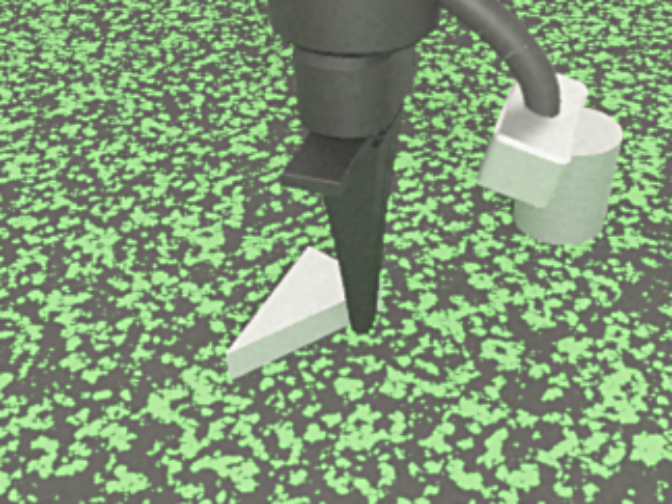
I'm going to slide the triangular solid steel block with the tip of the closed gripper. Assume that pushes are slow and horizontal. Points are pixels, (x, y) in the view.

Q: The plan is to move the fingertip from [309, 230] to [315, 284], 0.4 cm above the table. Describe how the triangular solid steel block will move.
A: It slides along with almost no turn.
